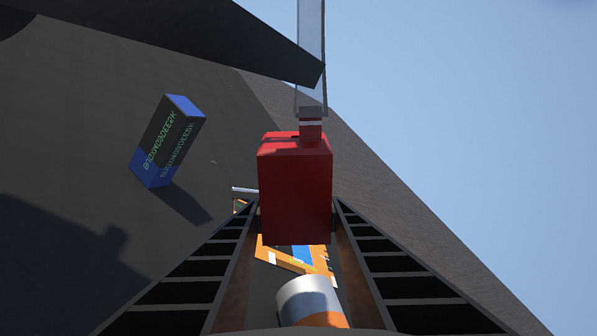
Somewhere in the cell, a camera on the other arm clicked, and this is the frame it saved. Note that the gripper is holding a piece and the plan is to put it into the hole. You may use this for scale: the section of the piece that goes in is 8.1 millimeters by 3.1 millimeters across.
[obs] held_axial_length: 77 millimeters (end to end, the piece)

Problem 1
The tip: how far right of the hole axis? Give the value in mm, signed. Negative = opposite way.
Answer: +2.9

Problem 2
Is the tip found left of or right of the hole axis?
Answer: Right

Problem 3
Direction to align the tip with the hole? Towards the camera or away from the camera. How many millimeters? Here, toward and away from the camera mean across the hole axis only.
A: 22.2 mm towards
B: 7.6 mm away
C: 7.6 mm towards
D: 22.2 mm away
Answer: B

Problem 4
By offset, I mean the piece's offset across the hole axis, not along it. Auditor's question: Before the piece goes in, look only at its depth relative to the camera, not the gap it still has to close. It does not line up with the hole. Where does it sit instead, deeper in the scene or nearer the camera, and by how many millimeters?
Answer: Nearer the camera, 7.6 mm

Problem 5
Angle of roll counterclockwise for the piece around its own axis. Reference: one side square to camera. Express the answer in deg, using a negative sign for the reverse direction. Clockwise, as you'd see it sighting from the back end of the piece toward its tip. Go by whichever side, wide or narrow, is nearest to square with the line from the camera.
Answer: +8

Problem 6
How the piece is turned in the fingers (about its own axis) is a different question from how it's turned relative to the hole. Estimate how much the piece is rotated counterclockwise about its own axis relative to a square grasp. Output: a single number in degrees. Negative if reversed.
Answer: 0

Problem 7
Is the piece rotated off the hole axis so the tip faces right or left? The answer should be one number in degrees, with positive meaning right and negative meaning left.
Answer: 0

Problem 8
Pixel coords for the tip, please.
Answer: x=310, y=141

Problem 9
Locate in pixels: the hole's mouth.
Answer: x=302, y=136

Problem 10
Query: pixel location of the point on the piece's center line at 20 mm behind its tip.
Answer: x=310, y=85

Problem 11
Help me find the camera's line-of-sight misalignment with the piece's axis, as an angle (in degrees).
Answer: 75

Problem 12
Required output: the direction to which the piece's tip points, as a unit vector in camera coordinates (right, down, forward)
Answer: [0.01, 0.94, 0.35]

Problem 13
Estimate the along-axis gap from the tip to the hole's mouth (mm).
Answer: 0.2

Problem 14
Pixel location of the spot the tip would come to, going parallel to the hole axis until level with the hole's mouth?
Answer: x=310, y=141

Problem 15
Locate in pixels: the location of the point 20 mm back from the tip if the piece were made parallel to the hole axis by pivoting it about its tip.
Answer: x=310, y=85

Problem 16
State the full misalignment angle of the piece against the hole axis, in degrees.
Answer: 0
